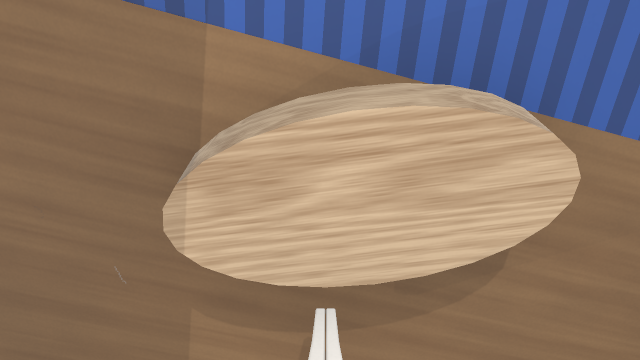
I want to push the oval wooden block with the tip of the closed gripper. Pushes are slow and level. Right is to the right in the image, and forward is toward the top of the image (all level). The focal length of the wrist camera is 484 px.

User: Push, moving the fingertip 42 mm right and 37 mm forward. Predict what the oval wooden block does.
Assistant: It slides, and turns counterclockwise by about 15° (seen from above).

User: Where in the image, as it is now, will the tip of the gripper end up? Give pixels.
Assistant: (493, 219)

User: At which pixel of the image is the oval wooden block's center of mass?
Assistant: (362, 187)

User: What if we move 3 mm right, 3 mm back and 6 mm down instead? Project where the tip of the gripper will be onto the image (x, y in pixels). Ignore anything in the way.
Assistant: (337, 323)
